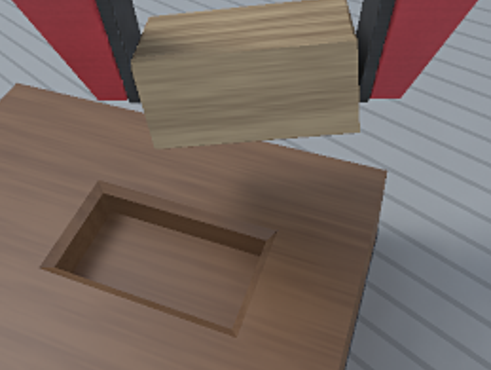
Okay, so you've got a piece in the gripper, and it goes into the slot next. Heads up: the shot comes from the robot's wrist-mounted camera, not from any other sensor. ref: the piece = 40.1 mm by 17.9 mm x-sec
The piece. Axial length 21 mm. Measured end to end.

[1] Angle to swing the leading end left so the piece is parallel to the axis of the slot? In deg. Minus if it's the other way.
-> 1
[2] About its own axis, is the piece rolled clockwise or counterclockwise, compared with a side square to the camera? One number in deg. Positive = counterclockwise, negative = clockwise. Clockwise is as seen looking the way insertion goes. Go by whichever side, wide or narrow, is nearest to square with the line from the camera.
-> -6
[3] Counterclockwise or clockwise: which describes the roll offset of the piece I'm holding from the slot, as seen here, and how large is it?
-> Counterclockwise, 20°.
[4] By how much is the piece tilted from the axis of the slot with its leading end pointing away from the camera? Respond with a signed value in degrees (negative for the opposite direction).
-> -12
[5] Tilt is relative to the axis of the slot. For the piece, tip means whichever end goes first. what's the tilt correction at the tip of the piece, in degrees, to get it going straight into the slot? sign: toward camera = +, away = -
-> -12°
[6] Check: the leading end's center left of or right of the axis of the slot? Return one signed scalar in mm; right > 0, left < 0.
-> 26.5
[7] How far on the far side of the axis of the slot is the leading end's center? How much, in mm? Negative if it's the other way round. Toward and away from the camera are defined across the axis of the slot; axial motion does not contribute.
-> 9.1
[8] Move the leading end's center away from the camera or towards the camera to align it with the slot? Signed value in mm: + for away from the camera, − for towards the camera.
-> -9.1
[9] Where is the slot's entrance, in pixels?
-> [159, 249]
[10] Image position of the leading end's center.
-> [256, 116]
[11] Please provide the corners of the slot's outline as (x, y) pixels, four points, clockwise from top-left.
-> [101, 188], [266, 235], [231, 325], [51, 262]
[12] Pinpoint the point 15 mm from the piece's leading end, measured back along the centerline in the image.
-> [247, 53]
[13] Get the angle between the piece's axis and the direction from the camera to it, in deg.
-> 55°
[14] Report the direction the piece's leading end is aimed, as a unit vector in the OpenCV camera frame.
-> [0.13, 0.82, 0.55]
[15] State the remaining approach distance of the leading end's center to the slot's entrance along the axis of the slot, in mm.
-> 26.2 mm
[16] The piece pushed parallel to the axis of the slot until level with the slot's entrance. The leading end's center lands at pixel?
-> [263, 190]
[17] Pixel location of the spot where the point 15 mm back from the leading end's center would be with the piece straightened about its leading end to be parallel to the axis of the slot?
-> [252, 62]
